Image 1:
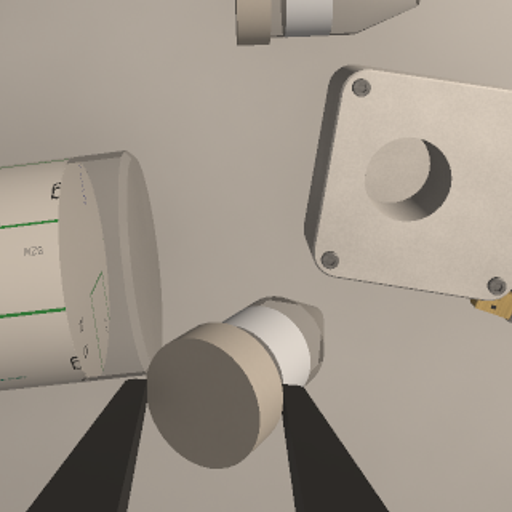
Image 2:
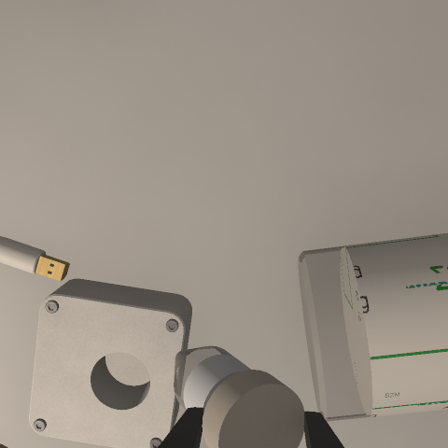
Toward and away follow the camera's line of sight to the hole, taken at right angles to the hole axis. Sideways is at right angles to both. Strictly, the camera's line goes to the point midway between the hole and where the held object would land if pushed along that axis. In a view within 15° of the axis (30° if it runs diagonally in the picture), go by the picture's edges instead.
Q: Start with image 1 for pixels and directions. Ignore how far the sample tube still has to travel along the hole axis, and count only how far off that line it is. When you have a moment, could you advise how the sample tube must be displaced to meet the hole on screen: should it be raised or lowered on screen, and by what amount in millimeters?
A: Raised, 27 mm

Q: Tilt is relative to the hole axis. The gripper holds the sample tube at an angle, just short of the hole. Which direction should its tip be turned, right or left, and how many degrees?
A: Left, 29.5 degrees

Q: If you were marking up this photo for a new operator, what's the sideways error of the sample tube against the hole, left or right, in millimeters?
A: Left, 32 mm

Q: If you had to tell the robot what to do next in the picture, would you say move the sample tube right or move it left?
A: I'd say move it right.
